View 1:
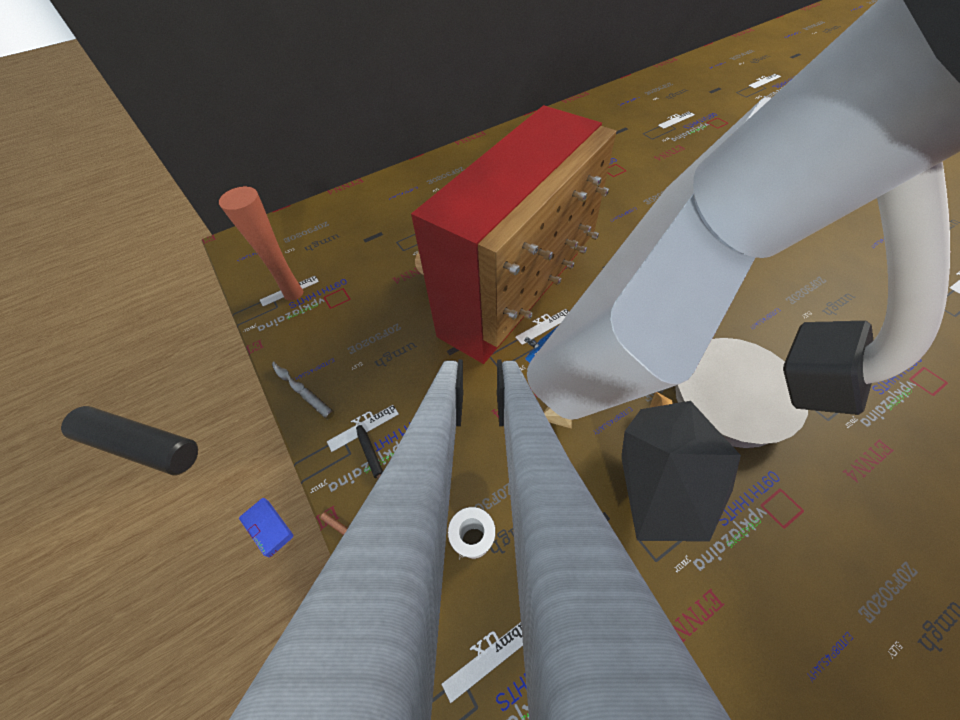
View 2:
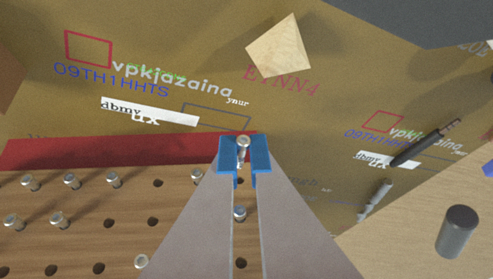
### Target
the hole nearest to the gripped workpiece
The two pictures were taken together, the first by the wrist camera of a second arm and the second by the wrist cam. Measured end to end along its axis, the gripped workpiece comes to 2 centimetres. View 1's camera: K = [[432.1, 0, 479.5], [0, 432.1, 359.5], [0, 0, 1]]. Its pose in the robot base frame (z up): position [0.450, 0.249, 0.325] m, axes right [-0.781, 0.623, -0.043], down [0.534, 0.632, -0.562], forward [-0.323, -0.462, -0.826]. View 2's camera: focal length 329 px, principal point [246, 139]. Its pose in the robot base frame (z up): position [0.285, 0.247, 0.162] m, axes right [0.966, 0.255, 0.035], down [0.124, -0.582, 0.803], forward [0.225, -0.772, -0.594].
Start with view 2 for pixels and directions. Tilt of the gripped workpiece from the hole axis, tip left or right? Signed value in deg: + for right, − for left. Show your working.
Tip at [238, 165]
20 mm back along its center line: [243, 140]
If it were straight, that would be at [237, 140]
The difference has a component of 6.5 px right
At about 2.36 px/mm, that's 6.5 / 2.36 = 2.8 mm
Its back end leans asin(2.8 / 20) = 8° that way, so its tip points left
=> -8

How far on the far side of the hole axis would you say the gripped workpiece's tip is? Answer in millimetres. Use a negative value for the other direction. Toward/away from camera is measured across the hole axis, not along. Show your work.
View 2: tip at [238, 165], hole at [239, 179]
View 1: tip at [525, 338], hole at [505, 329]
Let g be the gap along the axis, d the offset away from view 2's camera, and s the offset to the right in view 2
s ≈ 0.1 mm
In view 2 it looks 6.6 mm out along the axis: 0.49 g + 0.87 d = 6.6
In view 1 it looks 16.0 mm out along the axis: 0.94 g + 0.29 d - 0.18 s = 16.0
Solving: g = 17.8 mm, d = -2.4 mm
=> -2.4

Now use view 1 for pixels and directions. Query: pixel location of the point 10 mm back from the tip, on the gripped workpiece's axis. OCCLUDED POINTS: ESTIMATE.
[536, 346]

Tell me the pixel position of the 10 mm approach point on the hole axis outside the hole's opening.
[516, 335]

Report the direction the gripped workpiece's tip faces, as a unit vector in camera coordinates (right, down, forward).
[-0.72, -0.56, 0.41]

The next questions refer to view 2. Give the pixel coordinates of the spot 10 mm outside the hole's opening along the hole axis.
[238, 169]

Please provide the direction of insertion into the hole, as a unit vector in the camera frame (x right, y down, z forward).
[0.01, 0.59, 0.80]

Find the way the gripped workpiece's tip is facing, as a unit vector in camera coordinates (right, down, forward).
[-0.12, 0.60, 0.79]

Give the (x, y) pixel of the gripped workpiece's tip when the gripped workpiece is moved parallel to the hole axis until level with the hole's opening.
[239, 184]

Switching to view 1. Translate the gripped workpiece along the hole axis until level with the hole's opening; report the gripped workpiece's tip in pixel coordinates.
[504, 327]

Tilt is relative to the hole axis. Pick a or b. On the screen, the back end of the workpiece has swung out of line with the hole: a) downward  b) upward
a

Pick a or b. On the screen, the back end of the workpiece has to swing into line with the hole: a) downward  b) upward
b

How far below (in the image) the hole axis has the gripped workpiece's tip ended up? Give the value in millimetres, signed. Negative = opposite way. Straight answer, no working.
-1.2

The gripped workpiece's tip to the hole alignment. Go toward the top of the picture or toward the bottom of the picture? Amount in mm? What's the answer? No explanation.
Down, 1.2 mm
